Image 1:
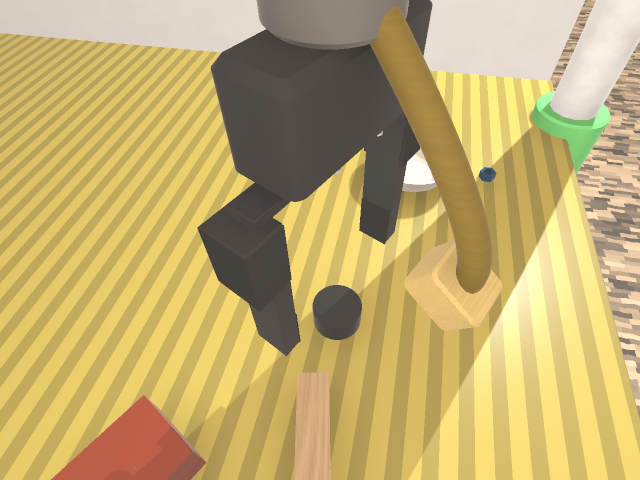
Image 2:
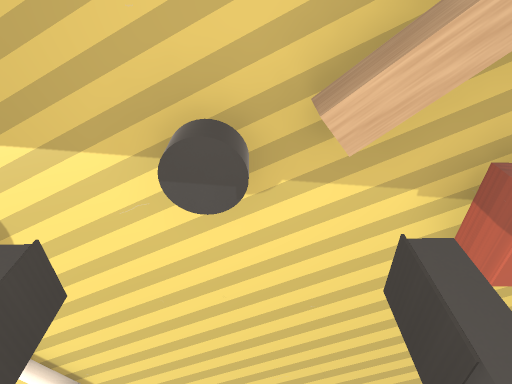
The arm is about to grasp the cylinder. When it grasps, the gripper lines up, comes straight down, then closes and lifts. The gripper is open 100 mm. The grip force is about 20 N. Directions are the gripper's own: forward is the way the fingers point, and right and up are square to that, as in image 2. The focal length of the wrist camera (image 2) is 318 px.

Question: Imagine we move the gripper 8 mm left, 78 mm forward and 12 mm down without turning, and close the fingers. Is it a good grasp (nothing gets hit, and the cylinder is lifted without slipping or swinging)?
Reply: Yes
